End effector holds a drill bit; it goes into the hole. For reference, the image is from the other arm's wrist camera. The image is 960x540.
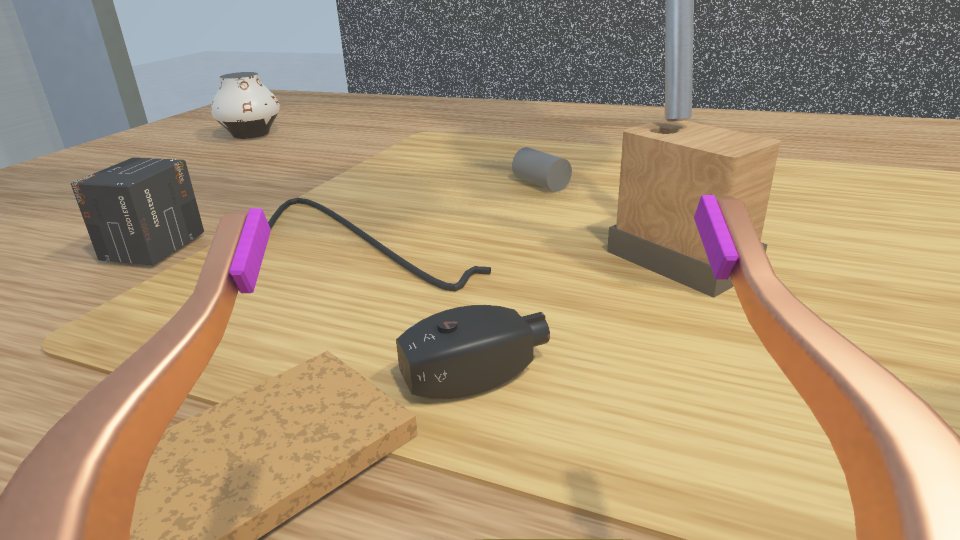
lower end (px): [678, 120]
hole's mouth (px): [663, 129]
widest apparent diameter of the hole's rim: 28 px
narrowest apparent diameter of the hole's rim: 7 px
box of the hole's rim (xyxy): [650, 126, 677, 133]
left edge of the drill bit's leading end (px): [667, 121]
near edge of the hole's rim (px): [663, 133]
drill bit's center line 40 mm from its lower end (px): [679, 19]
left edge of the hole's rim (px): [650, 129]
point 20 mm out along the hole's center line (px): [668, 81]
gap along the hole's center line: 3.3 mm
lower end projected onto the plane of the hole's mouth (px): [677, 128]
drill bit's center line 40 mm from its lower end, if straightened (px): [689, 18]
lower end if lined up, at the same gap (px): [664, 122]

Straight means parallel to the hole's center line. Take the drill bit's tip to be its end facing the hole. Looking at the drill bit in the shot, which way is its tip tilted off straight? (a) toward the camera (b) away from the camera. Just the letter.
a

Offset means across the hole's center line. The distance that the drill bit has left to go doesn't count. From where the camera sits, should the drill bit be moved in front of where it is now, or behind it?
in front

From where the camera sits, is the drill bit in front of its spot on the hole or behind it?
behind
